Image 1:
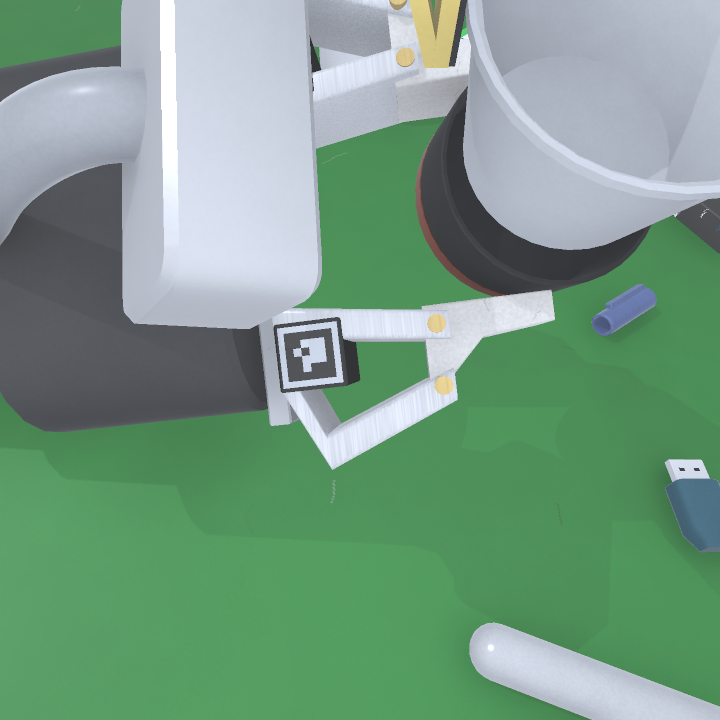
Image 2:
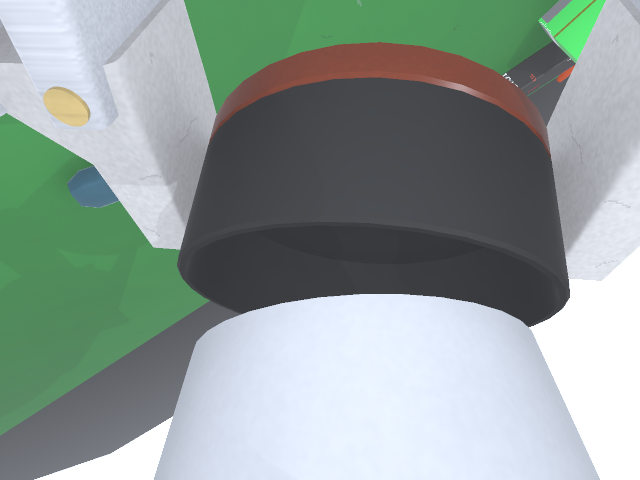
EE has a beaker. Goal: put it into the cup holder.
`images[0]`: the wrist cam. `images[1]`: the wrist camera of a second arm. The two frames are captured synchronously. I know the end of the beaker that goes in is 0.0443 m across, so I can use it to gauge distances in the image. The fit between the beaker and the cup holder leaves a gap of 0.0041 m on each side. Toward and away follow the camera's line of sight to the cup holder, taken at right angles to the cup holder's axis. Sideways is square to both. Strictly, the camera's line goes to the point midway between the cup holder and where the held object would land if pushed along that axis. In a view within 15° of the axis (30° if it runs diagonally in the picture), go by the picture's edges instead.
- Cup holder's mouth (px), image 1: (555, 167)
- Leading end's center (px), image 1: (566, 149)
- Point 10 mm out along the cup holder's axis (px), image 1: (579, 149)
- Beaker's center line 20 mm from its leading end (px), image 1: (608, 91)
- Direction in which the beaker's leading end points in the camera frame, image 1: [0.01, 0.13, 0.99]
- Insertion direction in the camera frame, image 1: [-0.15, 0.03, 0.99]
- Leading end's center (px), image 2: (359, 364)
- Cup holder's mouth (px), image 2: (361, 303)
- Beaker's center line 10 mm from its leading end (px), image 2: (364, 445)
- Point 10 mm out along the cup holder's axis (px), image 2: (357, 371)
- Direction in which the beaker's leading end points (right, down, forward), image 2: [-0.01, -0.84, 0.55]
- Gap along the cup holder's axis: 9.3 mm
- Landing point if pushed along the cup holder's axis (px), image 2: (364, 298)
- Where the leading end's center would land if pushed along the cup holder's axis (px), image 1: (545, 166)
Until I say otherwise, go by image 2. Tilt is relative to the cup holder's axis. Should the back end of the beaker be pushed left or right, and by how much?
Left, 7°
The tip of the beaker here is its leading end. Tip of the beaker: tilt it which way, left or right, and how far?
7° to the right
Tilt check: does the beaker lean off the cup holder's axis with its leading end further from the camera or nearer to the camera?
Further
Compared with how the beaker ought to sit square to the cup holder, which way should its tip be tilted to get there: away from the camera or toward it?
Toward it
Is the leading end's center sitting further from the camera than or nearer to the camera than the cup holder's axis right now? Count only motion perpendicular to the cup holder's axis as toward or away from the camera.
Nearer
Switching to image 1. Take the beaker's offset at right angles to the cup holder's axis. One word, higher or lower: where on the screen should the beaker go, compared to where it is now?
lower
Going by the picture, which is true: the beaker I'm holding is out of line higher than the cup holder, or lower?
higher
